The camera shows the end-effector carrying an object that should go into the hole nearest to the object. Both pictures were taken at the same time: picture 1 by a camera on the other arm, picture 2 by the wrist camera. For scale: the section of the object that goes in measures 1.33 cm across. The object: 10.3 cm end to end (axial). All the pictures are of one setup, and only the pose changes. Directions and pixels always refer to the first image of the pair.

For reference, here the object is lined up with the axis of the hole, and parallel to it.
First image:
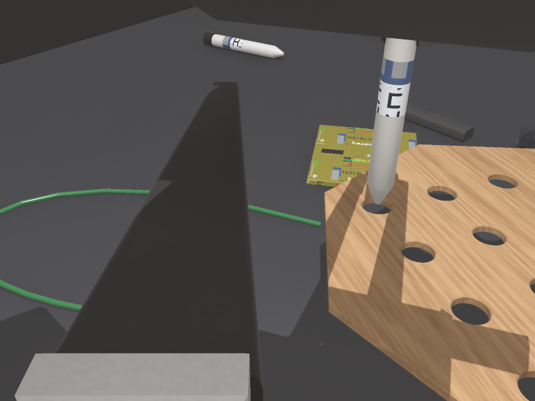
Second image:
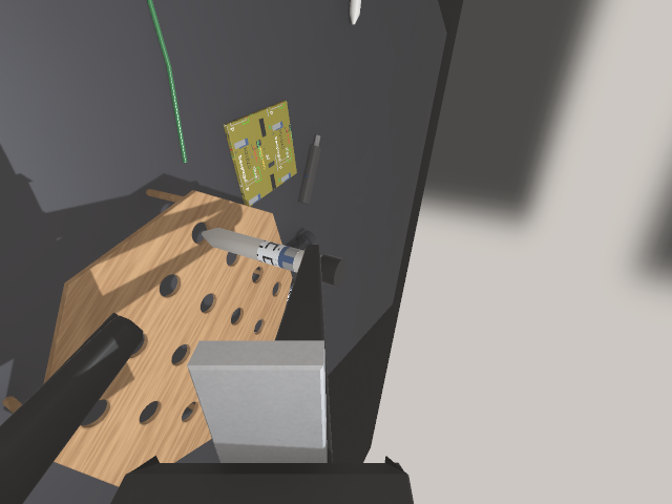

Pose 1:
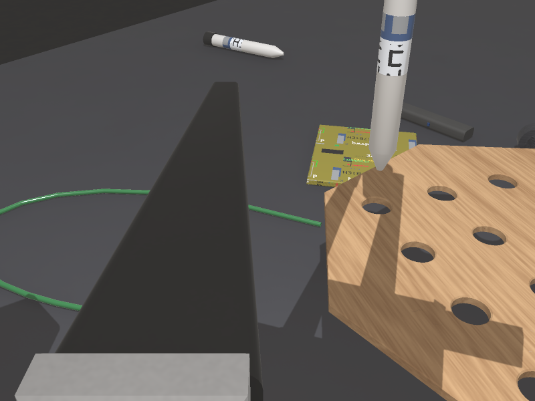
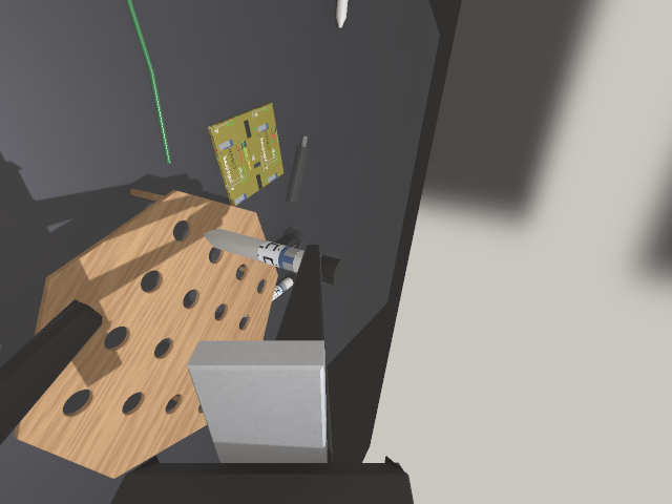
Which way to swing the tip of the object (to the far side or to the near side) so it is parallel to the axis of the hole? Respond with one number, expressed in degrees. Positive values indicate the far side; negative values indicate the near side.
-1
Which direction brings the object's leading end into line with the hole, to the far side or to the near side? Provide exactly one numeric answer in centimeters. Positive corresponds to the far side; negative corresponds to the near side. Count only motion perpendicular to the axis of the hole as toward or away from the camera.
-0.2
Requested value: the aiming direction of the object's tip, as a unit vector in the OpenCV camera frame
[0.01, 0.82, 0.57]
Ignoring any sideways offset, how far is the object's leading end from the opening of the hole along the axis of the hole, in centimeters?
2.0 cm

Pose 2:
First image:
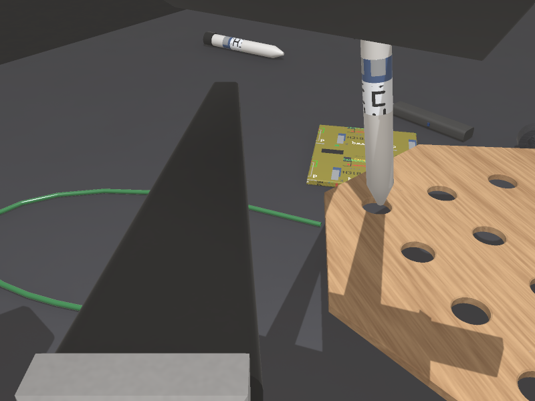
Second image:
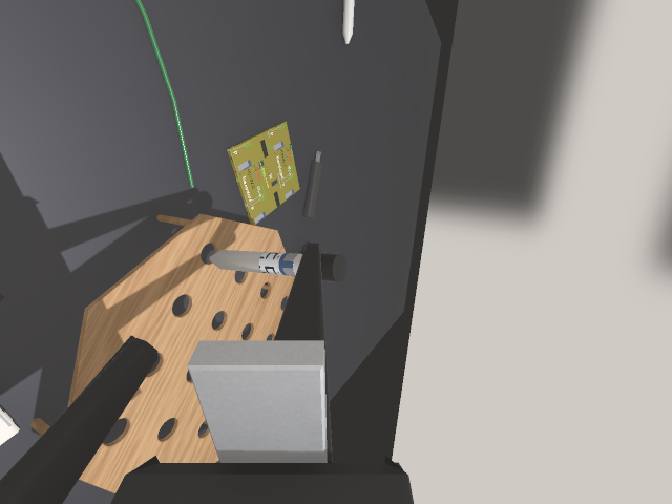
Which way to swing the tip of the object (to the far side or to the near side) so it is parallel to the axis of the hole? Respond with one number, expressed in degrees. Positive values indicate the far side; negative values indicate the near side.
1
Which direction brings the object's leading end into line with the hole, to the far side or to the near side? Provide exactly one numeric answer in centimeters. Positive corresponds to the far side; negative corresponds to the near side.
0.3
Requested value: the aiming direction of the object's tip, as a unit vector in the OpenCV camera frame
[0.13, 0.85, 0.51]
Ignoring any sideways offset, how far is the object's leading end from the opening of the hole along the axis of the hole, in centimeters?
0.3 cm

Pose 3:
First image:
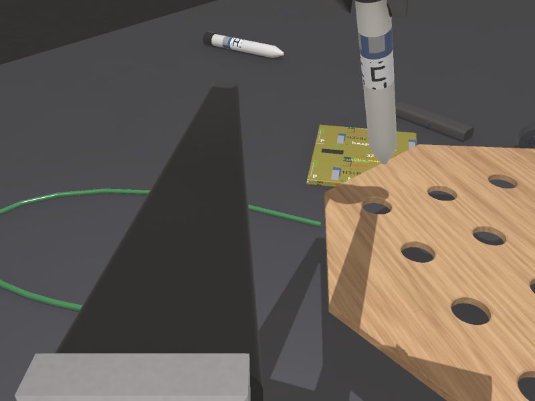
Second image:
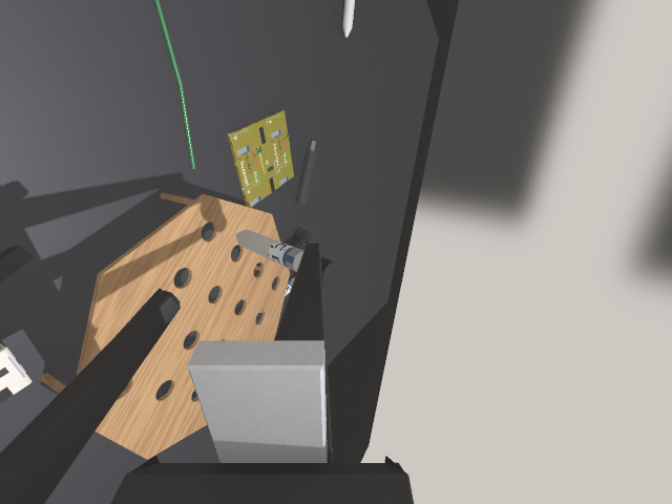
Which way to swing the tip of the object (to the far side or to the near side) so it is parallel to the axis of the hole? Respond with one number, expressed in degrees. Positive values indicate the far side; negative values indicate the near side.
-18
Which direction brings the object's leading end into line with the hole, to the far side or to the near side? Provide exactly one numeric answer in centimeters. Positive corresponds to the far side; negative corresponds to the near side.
-0.6
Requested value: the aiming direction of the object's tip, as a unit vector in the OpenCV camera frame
[0.21, 0.64, 0.74]
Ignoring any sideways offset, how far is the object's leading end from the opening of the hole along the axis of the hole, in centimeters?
2.3 cm

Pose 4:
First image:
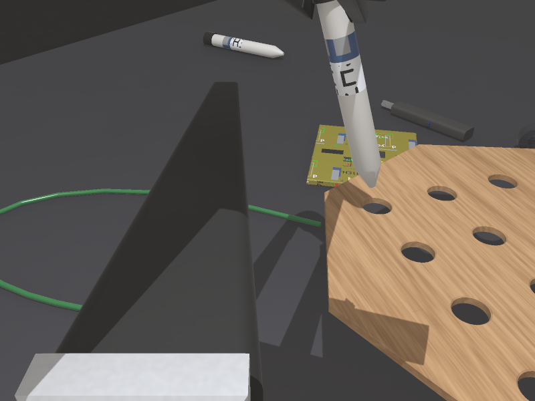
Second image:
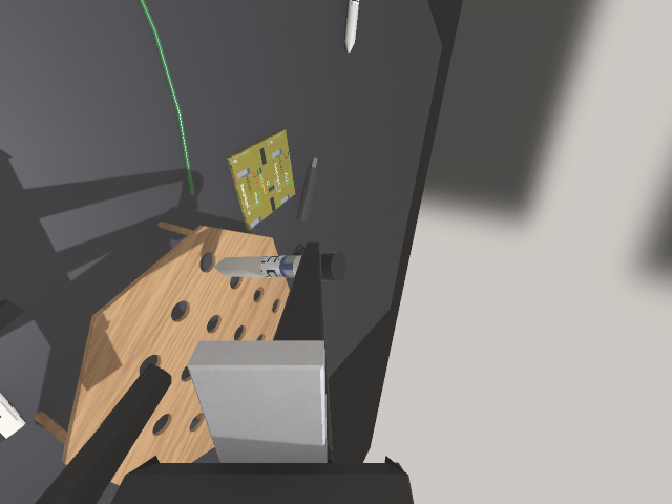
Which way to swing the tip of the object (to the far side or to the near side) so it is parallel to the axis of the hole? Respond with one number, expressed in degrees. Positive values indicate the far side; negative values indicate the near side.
0
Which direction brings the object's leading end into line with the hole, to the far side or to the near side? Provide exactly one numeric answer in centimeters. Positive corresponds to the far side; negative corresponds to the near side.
0.5
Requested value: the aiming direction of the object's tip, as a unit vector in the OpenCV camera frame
[0.27, 0.84, 0.47]
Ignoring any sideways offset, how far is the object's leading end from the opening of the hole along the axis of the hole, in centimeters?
1.4 cm

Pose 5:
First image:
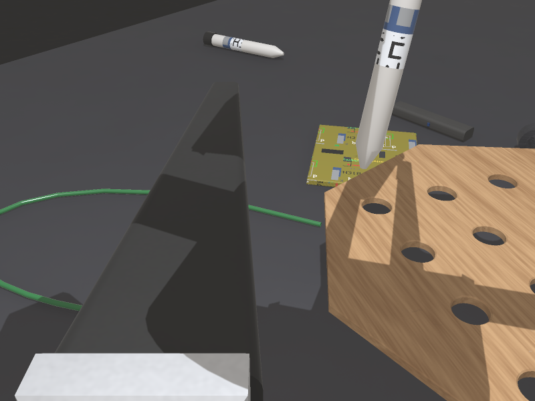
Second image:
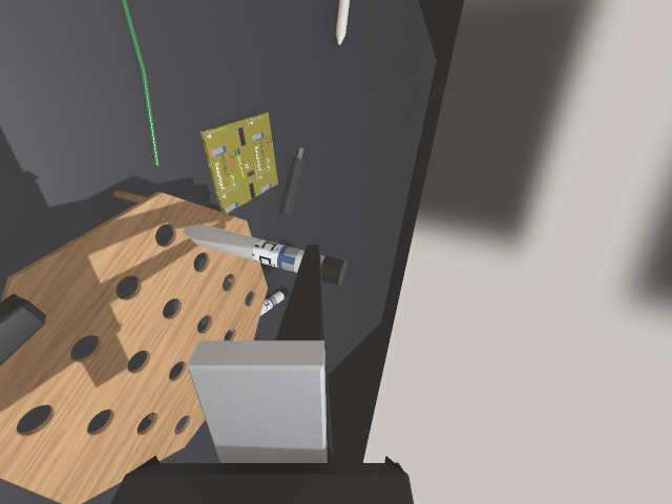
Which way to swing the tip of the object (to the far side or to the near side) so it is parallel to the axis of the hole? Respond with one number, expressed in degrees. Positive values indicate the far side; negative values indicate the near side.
10
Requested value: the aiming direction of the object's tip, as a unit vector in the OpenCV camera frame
[-0.16, 0.89, 0.43]
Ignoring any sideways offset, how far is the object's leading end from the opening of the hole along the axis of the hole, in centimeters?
2.1 cm
